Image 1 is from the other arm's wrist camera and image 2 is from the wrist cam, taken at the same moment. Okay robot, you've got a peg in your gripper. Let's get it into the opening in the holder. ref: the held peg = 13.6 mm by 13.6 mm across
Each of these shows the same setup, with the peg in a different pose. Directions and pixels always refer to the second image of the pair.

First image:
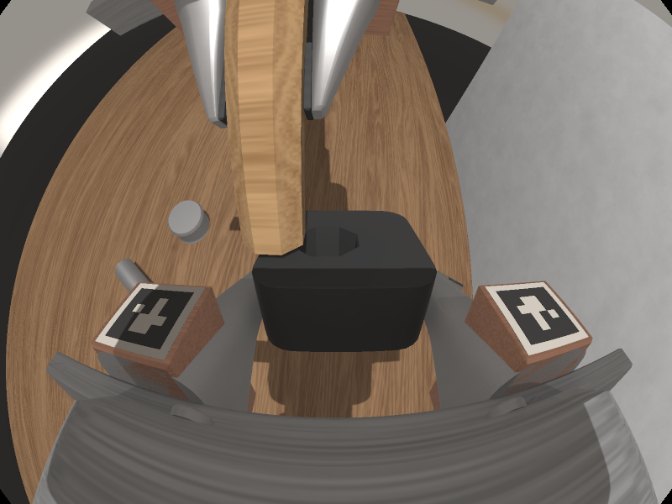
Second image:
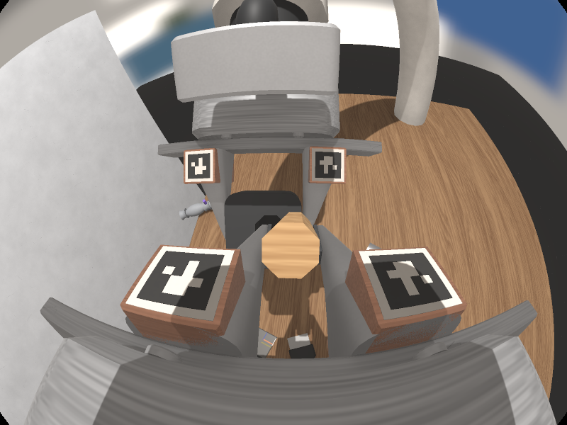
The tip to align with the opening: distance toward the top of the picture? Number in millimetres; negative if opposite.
-3

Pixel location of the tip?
(294, 226)

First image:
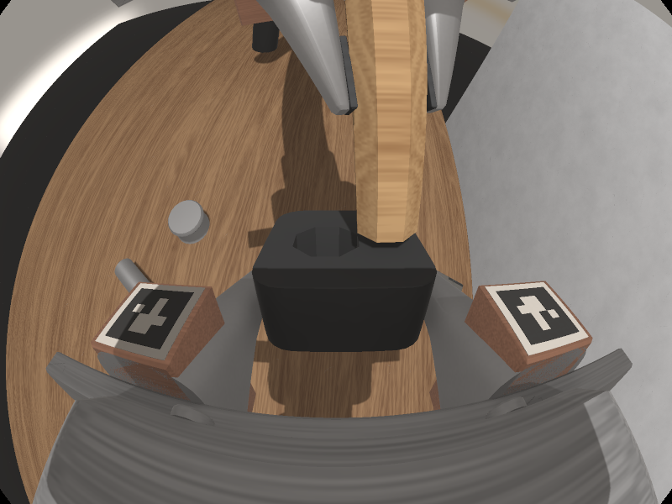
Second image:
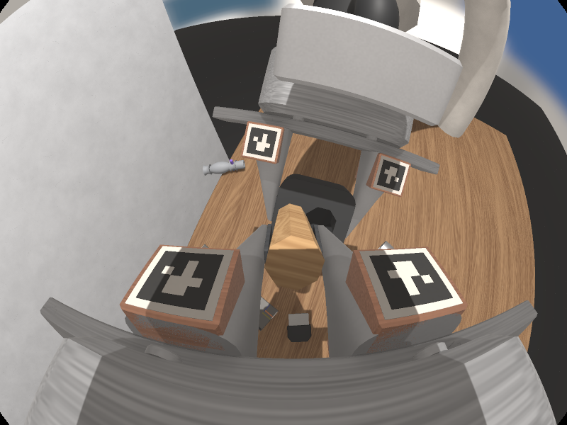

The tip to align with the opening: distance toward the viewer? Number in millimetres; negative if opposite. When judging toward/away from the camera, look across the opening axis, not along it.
-3

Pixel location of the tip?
(291, 218)

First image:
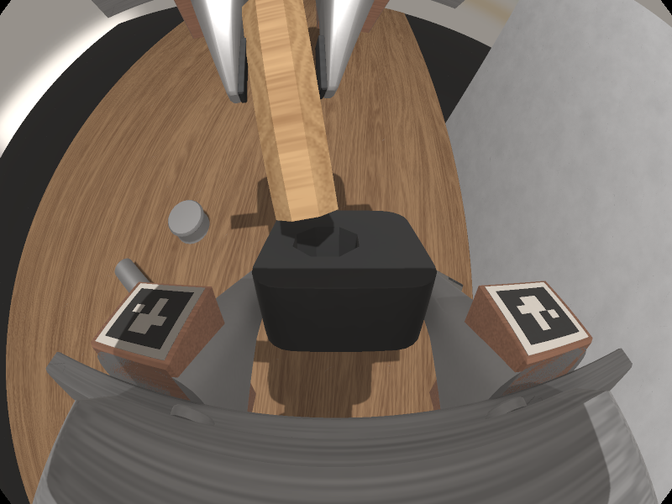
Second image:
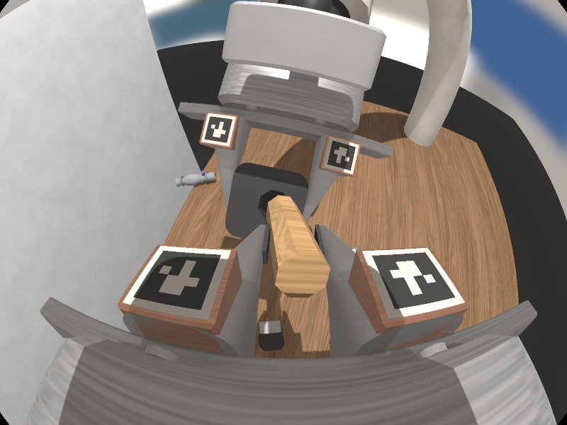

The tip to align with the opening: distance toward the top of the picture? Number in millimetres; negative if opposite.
+1

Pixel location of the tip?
(281, 209)
